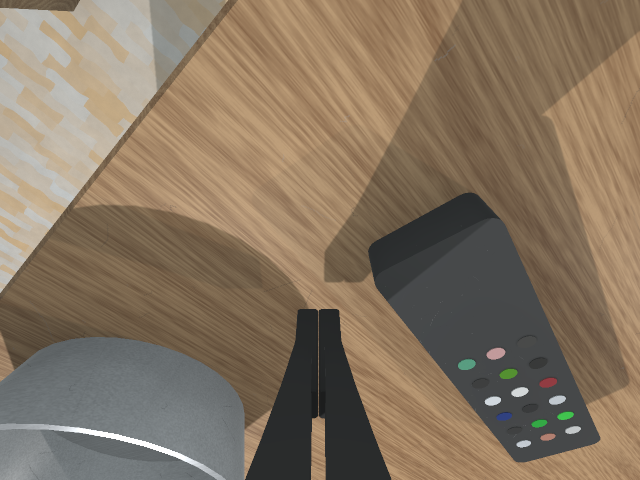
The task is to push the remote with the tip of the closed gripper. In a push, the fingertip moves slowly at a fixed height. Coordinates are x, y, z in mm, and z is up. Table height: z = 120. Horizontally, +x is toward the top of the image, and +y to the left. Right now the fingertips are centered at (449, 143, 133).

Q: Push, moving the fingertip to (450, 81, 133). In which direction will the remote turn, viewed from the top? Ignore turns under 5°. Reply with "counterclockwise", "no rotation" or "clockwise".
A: clockwise
